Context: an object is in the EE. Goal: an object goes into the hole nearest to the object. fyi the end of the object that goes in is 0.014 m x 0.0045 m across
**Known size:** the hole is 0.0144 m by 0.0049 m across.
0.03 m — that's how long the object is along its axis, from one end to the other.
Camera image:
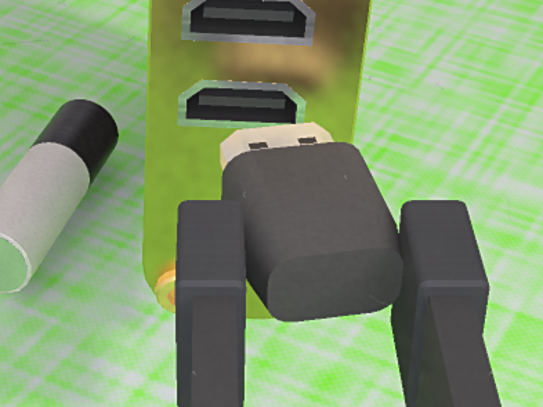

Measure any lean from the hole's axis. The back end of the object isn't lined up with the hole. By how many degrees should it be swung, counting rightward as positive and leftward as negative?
-11°

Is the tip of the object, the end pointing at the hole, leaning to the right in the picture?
No

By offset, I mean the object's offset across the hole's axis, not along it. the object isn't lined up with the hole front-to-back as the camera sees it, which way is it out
back, away from the camera

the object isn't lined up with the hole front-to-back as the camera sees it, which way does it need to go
forward, toward the camera

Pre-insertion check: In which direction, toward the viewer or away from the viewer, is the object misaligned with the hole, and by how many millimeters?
Away from the viewer, 1 mm

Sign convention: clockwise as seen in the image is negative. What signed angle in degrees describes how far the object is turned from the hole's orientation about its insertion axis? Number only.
3

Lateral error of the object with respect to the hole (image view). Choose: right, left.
Right
